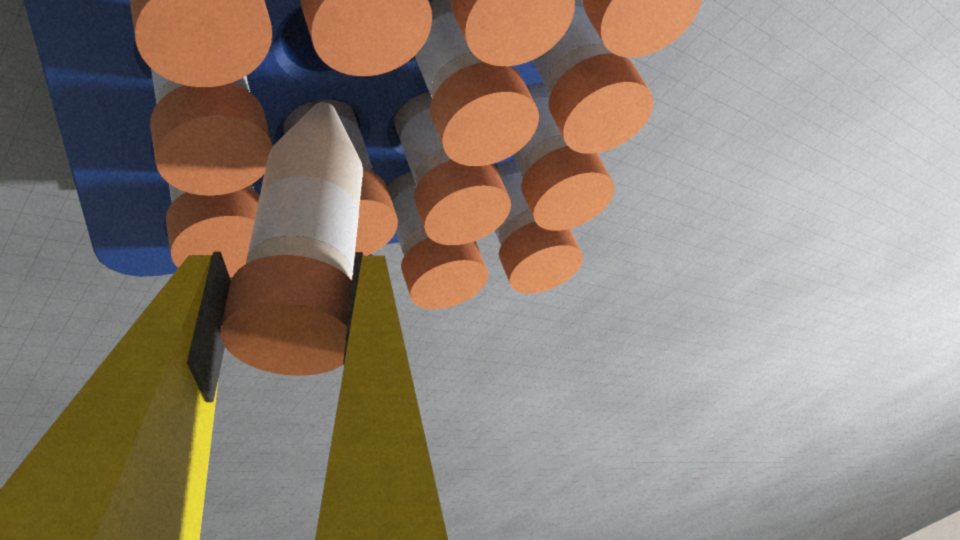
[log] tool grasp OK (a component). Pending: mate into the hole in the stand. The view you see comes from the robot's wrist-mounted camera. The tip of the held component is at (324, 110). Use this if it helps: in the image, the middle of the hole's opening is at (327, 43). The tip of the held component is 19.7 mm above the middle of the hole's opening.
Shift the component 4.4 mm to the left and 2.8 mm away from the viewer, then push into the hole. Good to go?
Not yet. That move goes the wrong way. Swing the component's rear end 17 degrees to the right and 6 degrees away from the viewer, pivoting on its tip. Move the component 4.4 mm to the right and 2.8 mm away from the viewer. Then push it straight in.
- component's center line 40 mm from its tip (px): (295, 296)
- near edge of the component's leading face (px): (321, 102)
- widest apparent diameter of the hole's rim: 89 px
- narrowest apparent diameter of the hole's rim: 70 px
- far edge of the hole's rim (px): (337, 75)
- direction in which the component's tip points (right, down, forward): [-0.01, -0.79, 0.62]
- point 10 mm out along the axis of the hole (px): (339, 78)
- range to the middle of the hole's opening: 16.9 cm
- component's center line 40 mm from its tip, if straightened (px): (381, 295)
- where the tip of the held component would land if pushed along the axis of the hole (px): (301, 37)
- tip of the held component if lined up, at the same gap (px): (351, 114)
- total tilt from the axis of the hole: 18 degrees
